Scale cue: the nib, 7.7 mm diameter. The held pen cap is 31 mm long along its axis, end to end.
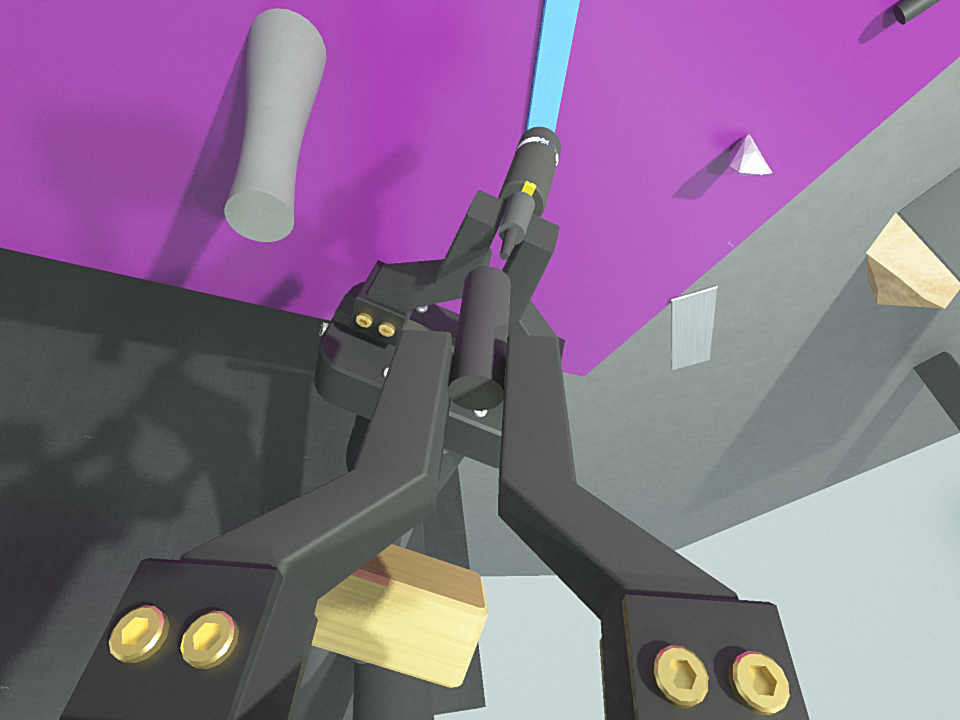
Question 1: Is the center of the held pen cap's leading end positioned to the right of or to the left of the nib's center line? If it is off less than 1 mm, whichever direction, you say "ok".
Left

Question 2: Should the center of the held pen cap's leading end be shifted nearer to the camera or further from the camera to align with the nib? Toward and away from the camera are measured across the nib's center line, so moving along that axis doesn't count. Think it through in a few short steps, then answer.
Leading end at (487, 283), nib at (504, 256)
Gap along the axis ≈ 18.1 mm
Pushed straight on, it lands at (503, 236)
Its miss has a component of 18.4 px nearer to the camera
Scale that way ≈ 3.28 px/mm
Offset = 18.4 / 3.28 = 5.6 mm
Final answer: Further

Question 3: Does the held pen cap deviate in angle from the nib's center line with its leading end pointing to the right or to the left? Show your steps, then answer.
Leading end at (487, 283)
30 mm back along its center line: (476, 390)
If it were straight, that would be at (451, 388)
The difference has a component of 23.9 px to the right
At about 5.49 px/mm, that's 23.9 / 5.49 = 4.4 mm
Its tail end leans asin(4.4 / 30) = 8° that way, so its leading end points to the left
Final answer: Left

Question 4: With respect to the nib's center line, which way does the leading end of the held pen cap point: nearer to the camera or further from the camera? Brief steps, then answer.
Leading end at (487, 283)
30 mm back along its center line: (476, 390)
If it were straight, that would be at (451, 388)
The difference has a component of 4.4 px nearer to the camera
At about 3.28 px/mm, that's 4.4 / 3.28 = 1.3 mm
Its tail end leans asin(1.3 / 30) = 2° that way, so its leading end points further from the camera
Final answer: Further
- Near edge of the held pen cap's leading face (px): (493, 266)
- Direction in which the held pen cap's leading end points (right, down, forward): [0.07, -0.73, 0.67]
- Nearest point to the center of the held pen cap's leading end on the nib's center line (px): (488, 303)
